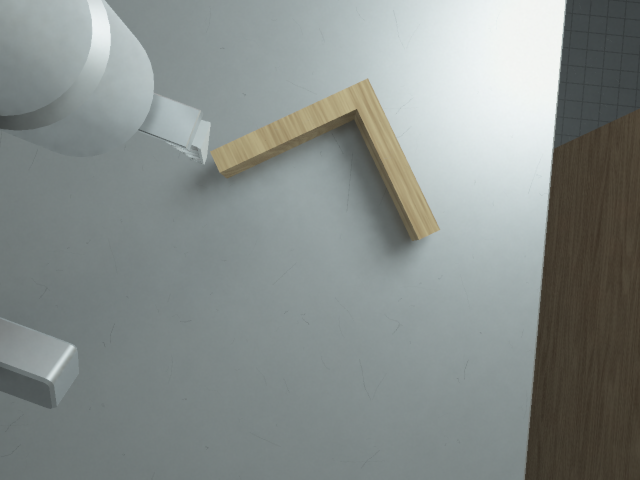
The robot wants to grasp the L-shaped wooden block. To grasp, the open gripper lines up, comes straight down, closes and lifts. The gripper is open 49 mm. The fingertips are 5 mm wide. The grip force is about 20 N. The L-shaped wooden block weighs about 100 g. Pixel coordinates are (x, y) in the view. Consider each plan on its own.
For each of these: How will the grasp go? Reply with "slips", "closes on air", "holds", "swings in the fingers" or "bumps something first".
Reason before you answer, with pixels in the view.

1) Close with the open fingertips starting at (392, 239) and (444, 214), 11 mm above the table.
Way in: clear.
The fingers overlap it by 24 mm from their tips.
Width at the pads: 18 mm
Once gripped, the pads press on it head-on.
Weight: about 100 g
Center of mass: (340, 149), 94 mm horizontally from the middle of where it's gripped
The pads can hold that.
Answer: holds

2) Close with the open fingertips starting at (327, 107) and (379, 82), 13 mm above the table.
Way in: a finger hits the L-shaped wooden block at (327, 103).
Answer: bumps something first
